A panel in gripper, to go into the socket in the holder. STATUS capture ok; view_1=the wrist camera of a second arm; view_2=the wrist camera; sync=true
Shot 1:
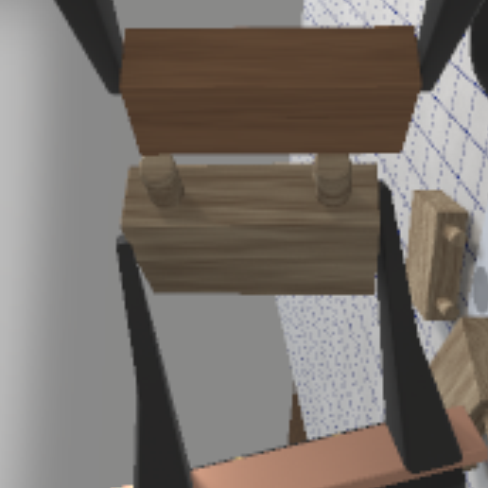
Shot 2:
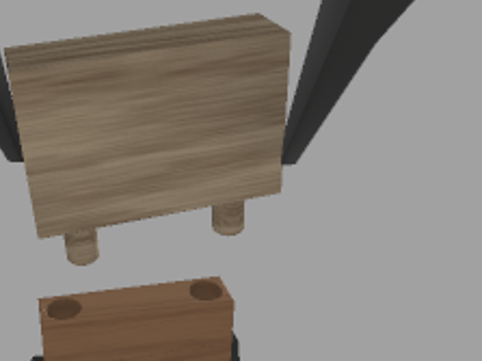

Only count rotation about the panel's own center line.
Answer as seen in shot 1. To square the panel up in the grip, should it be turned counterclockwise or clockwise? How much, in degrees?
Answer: 15.2° counterclockwise
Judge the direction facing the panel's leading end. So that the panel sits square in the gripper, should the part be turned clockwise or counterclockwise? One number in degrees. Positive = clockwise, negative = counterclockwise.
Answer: -15.2
